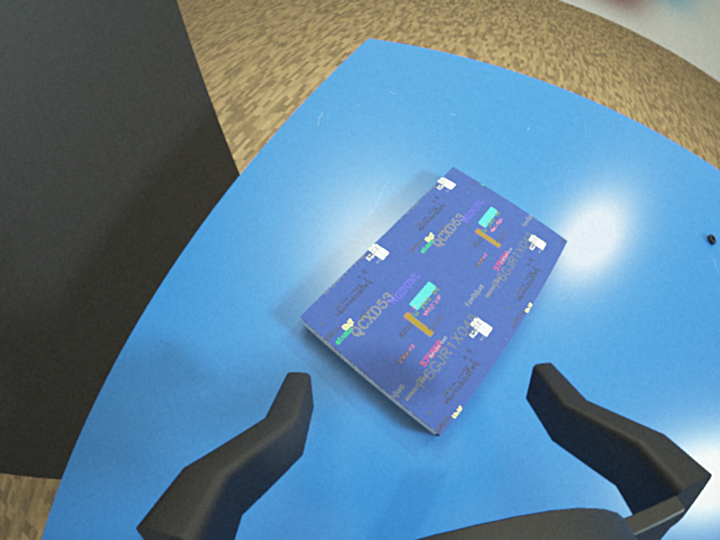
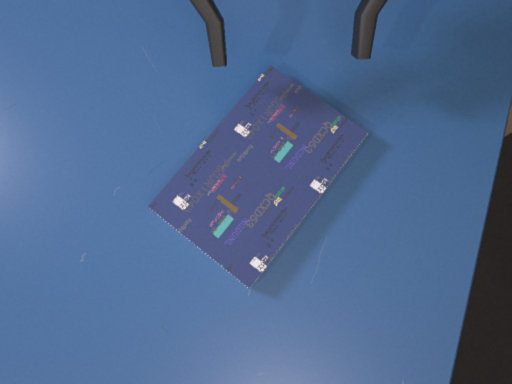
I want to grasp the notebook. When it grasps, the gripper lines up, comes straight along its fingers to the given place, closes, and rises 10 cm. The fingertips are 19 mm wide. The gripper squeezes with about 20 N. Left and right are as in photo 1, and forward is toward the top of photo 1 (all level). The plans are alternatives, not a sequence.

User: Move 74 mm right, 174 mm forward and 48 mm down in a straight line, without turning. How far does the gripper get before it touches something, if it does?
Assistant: About 103 mm

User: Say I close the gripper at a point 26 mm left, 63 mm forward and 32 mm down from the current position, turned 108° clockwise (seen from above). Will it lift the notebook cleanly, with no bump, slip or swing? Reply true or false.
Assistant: false

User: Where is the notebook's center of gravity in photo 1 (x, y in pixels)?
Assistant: (450, 280)

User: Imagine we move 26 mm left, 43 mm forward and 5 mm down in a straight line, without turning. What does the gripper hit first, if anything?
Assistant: Nothing

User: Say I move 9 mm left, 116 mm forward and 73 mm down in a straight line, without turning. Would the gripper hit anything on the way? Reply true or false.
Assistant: true
